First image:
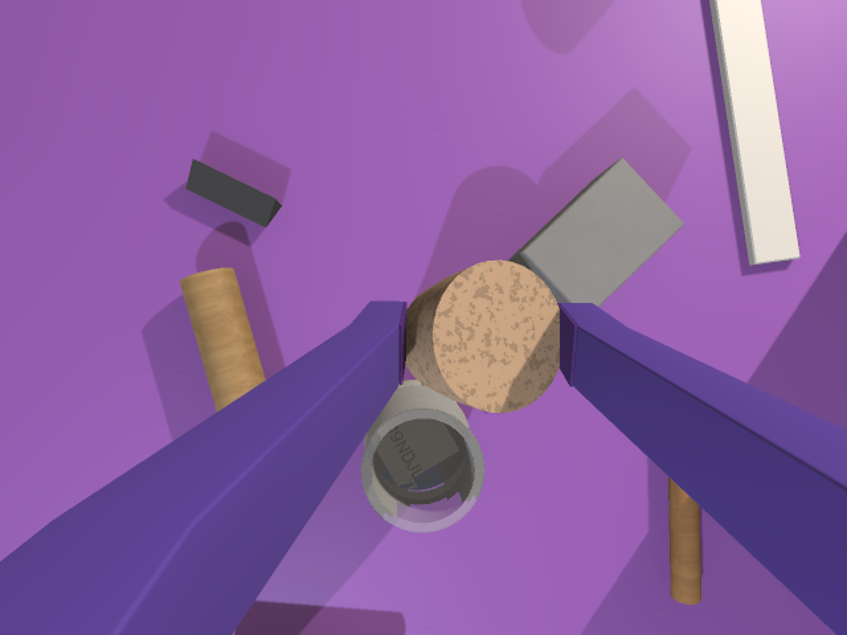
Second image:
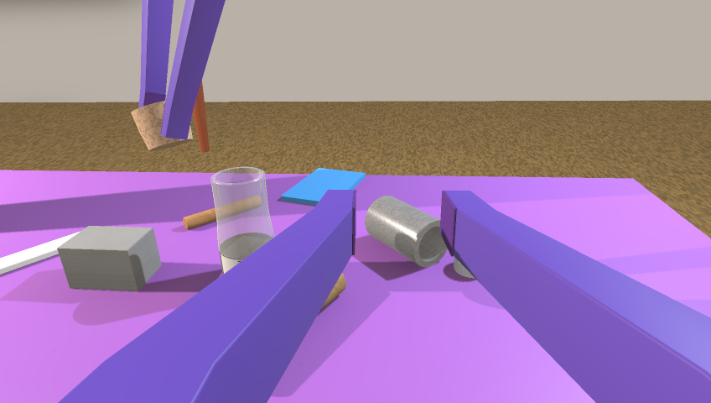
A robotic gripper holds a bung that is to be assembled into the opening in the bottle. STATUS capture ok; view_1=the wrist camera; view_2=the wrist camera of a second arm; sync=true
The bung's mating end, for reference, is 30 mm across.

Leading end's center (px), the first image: (450, 338)
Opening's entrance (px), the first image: (423, 470)
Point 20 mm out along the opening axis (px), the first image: (426, 488)
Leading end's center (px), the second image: (171, 145)
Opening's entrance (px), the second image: (237, 175)
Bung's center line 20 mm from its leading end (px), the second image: (160, 113)
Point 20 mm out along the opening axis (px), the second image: (234, 147)
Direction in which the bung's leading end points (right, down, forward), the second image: [0.28, 0.95, 0.13]
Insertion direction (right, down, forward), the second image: [0.02, 0.92, 0.40]
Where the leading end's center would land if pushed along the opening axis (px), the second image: (179, 187)
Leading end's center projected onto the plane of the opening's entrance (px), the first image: (441, 337)
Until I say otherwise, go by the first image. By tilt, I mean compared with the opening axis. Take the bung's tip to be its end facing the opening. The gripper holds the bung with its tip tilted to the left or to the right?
The tip is tilted to the left.
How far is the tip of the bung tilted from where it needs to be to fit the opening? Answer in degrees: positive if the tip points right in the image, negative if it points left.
-21.7°
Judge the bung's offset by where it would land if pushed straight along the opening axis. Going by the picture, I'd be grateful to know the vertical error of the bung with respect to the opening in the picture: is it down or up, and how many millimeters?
Up, 38.7 mm
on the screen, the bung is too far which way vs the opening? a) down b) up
b
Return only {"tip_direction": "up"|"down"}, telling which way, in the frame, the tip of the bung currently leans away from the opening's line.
{"tip_direction": "down"}
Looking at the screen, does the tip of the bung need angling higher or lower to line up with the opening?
Higher
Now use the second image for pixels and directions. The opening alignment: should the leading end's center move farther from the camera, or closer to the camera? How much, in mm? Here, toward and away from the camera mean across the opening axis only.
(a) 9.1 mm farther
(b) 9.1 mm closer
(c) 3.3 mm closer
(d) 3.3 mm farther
a
